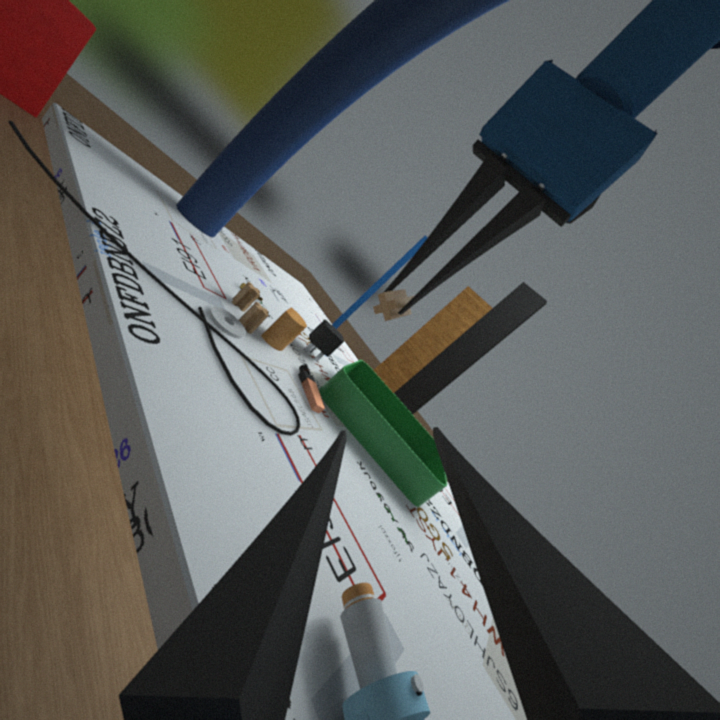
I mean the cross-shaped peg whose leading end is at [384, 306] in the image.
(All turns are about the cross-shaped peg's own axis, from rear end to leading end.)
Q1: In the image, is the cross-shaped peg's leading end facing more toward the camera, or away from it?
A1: Toward
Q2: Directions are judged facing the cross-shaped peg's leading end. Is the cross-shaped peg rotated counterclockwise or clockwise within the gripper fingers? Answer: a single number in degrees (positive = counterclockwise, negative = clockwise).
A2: -30.5
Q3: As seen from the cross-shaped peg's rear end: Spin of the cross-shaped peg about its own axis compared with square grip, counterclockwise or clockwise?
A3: Counterclockwise
